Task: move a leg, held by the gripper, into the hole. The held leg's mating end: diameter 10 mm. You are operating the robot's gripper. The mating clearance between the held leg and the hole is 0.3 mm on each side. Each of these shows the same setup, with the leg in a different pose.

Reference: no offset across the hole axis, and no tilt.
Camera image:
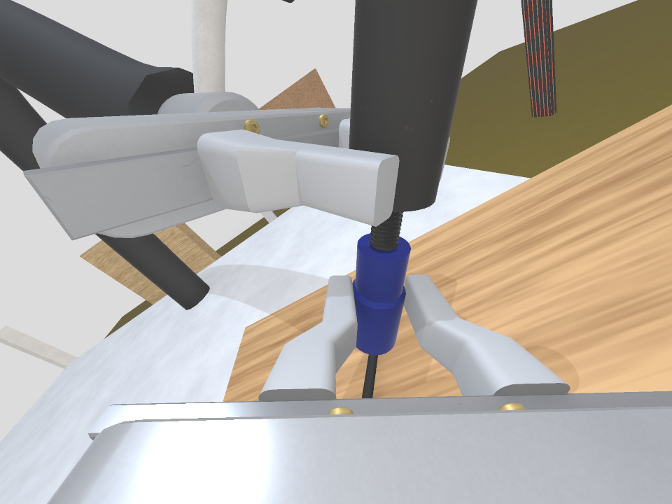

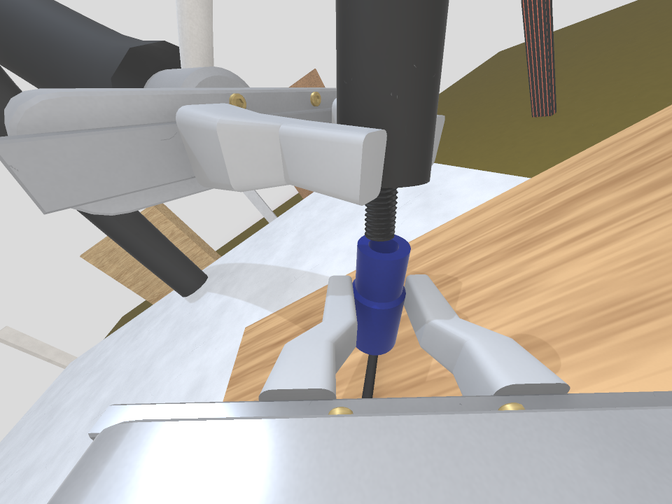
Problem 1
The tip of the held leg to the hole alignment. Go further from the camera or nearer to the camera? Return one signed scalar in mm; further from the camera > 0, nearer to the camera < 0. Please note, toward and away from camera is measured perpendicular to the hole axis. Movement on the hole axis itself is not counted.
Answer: 3.2
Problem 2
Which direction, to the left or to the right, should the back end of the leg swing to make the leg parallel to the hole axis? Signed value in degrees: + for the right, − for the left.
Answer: 3
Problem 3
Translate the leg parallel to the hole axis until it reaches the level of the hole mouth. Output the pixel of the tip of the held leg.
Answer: (378, 249)

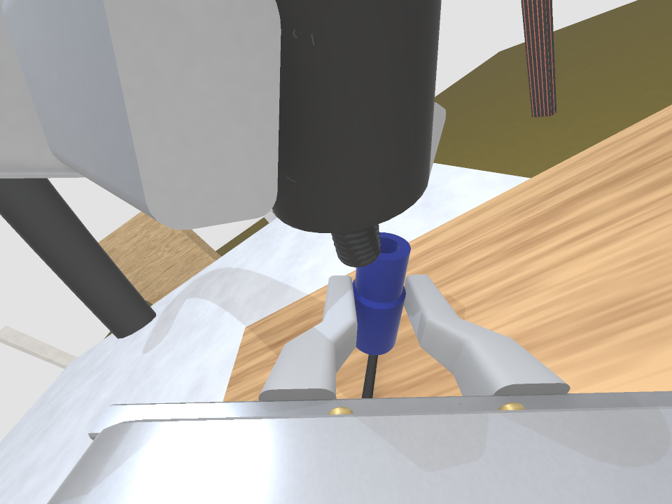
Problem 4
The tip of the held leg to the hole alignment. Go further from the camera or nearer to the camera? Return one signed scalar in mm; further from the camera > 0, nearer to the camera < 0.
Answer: 27.1
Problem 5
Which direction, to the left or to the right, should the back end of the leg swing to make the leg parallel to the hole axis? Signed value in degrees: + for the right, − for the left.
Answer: 8
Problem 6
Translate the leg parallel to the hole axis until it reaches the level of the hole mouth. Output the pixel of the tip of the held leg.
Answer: (356, 297)

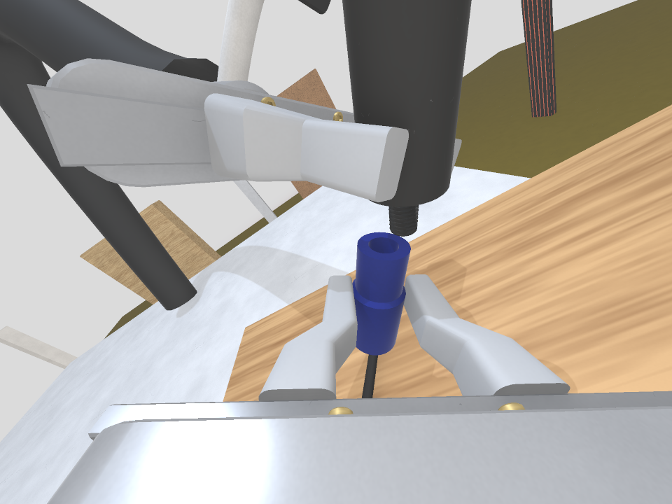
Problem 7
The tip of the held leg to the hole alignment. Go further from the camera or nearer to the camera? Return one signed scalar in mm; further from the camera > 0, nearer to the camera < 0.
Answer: -8.1
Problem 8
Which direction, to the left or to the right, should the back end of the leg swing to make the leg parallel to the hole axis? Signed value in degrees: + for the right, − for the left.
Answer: 8
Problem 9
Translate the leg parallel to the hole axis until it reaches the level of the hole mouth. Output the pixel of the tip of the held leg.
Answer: (402, 236)

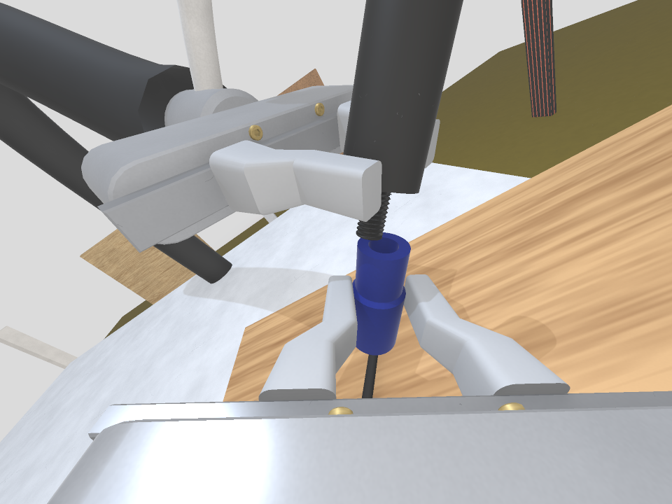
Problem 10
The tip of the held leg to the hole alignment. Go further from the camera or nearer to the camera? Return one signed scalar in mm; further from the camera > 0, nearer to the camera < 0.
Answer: -3.4
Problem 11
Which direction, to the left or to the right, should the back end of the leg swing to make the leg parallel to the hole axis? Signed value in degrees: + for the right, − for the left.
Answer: -5
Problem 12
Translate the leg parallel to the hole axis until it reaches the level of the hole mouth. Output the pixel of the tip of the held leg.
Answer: (368, 238)

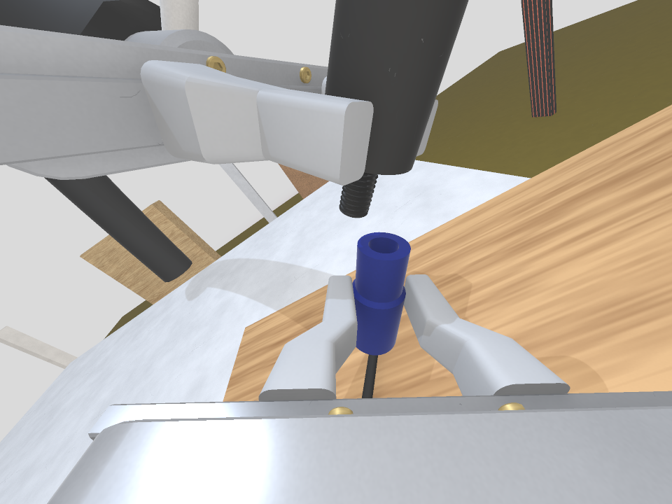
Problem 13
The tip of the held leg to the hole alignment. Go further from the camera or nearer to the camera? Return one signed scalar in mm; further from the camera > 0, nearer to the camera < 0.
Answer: -0.2
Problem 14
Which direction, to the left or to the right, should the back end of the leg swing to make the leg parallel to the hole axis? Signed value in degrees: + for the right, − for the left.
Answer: -10
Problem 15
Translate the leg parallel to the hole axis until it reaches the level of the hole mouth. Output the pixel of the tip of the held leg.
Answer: (352, 242)

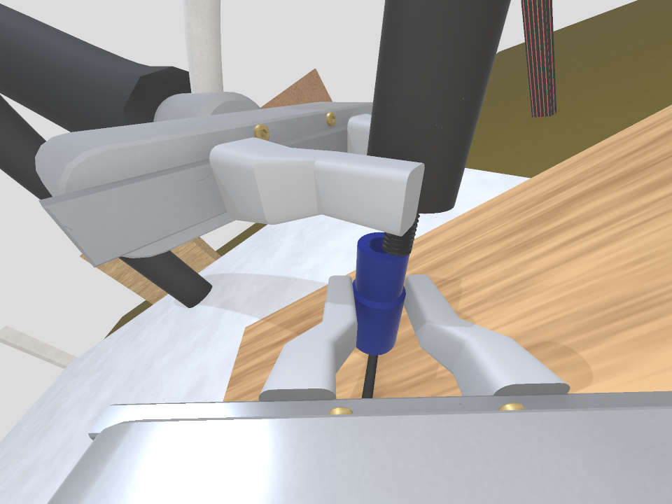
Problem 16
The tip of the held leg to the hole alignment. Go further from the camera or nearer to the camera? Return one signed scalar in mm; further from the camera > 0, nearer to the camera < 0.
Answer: 2.5
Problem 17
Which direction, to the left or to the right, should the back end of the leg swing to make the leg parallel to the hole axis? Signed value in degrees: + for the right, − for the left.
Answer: -2
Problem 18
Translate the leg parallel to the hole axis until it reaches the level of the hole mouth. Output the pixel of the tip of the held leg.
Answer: (396, 250)
